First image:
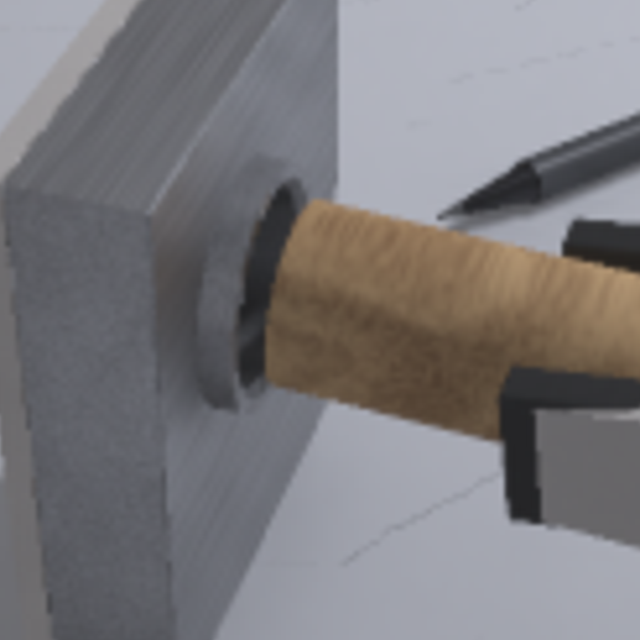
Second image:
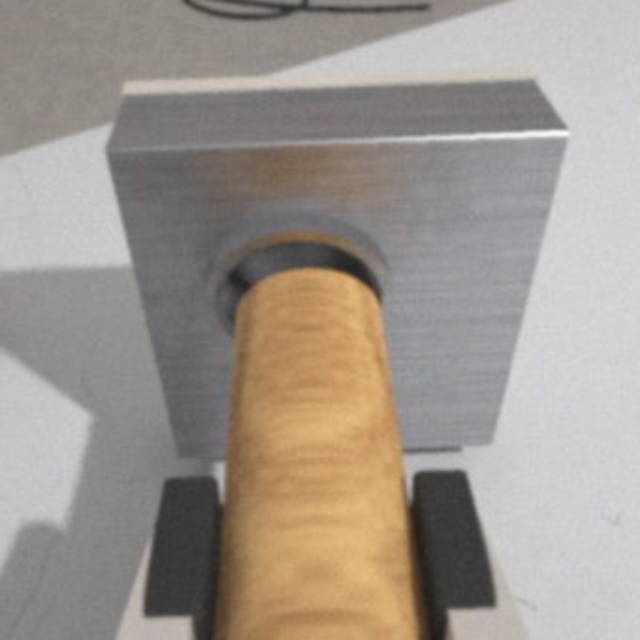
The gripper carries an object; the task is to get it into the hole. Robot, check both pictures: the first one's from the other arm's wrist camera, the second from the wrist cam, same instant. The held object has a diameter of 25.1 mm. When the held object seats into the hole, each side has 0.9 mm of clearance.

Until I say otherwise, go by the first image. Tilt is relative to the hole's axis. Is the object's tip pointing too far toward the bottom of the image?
No
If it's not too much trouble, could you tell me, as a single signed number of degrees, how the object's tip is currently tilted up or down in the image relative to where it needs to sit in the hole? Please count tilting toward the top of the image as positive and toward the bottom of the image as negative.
+2°
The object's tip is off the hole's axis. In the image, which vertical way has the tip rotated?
Up
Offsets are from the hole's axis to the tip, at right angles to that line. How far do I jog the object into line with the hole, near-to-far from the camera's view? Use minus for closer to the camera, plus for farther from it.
-2.1 mm
